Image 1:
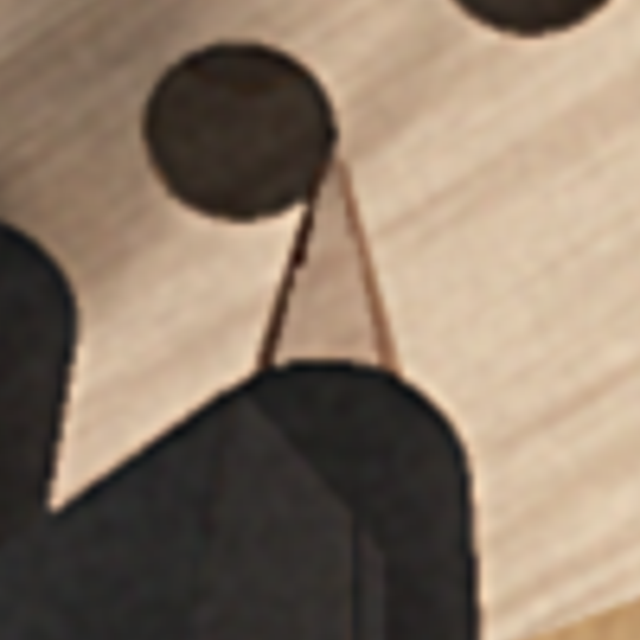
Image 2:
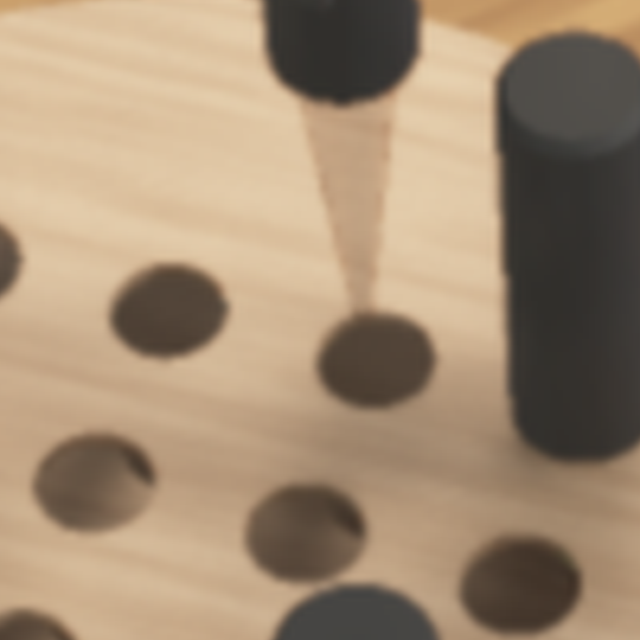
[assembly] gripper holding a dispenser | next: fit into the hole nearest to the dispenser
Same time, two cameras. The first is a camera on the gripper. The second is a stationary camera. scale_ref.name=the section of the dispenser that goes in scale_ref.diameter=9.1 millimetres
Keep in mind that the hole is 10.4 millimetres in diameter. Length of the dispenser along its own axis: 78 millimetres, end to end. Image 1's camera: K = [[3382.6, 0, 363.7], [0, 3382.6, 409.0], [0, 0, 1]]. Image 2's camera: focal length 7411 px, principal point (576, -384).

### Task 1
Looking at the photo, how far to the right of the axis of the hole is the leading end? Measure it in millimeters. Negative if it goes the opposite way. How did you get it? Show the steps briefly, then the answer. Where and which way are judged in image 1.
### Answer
Leading end at (332, 174), hole at (239, 133)
Gap along the axis ≈ 0.2 mm
Pushed straight in, it lands at (332, 173)
Its miss has a component of 94.2 px right
Scale that way ≈ 19.0 px/mm
Offset = 94.2 / 19.0 = 5.0 mm
Final answer: 5.0

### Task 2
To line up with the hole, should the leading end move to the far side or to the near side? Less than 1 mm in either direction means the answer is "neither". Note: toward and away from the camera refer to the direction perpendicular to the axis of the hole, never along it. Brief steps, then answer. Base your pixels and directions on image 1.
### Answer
Image 1: leading end at (332, 174), hole at (239, 133)
Image 2: leading end at (362, 308), hole at (375, 359)
Let g be the gap along the axis, d the offset away from image 1's camera, and s the offset to the right in image 1
s ≈ 5.0 mm
In image 1 it looks 1.8 mm out along the axis: 0.38 g + 0.93 d - 0.03 s = 1.8
In image 2 it looks 4.4 mm out along the axis: 0.6 g + 0.41 d + 0.69 s = 4.4
Solving: g = 0.2 mm, d = 2.0 mm
Final answer: Near side

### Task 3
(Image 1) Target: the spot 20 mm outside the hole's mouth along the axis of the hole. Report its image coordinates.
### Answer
(226, 292)

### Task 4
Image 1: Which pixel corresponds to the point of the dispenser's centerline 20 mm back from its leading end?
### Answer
(328, 337)

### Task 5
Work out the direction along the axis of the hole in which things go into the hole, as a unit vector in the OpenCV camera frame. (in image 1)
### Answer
[0.00, -0.45, 0.89]

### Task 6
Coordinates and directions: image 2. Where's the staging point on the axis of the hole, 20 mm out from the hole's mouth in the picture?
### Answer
(364, 213)

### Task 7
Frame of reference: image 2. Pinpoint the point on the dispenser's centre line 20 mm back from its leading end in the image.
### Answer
(351, 162)

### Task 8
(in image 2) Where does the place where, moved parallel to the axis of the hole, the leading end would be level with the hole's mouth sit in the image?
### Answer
(362, 309)
